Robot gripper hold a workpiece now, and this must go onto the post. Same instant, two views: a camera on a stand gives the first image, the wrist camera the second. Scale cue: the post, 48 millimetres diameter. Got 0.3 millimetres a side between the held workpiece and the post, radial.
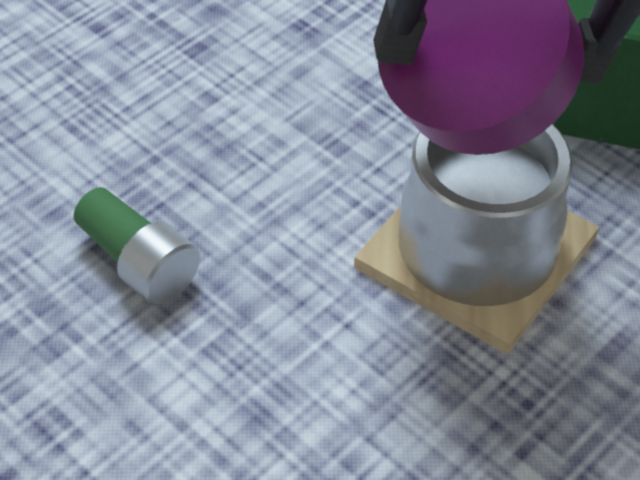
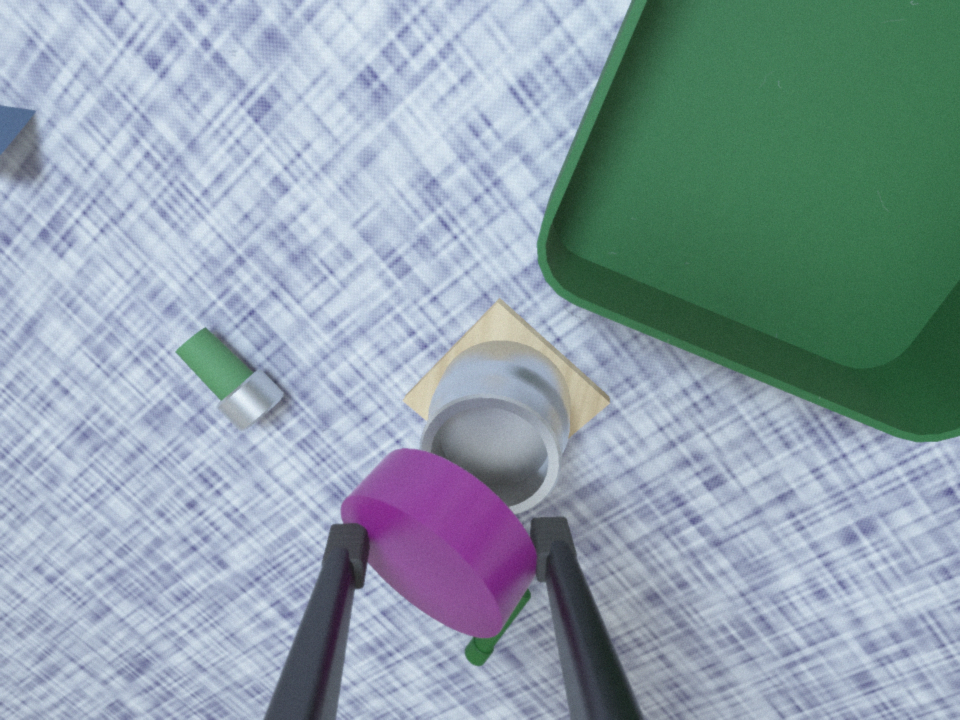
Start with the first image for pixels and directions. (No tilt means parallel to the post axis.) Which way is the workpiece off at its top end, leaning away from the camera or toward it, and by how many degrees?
Toward the camera, 25°
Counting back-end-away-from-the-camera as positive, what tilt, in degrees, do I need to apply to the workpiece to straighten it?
25 degrees
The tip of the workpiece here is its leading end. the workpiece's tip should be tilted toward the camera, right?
yes
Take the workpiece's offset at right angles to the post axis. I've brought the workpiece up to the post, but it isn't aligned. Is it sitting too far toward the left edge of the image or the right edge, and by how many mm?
The left edge, 5.0 mm
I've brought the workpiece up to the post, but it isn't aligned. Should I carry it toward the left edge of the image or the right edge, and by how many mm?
The right edge, 5.0 mm
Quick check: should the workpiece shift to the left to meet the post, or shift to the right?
It should shift to the right.
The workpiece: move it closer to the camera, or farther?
Closer
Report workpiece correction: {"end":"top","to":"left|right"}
{"end":"top","to":"right"}
